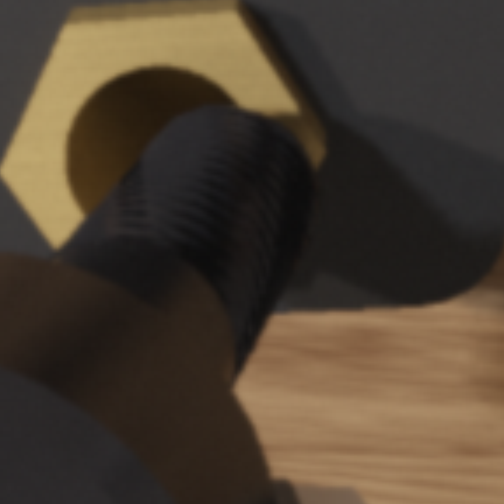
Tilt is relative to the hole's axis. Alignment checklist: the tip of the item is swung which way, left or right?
right
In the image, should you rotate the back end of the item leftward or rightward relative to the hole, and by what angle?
Rightward, 10°
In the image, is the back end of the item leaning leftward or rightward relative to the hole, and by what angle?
Leftward, 10°
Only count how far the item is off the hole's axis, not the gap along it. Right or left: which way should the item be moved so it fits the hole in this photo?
left
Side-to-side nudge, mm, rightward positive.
-8.1 mm
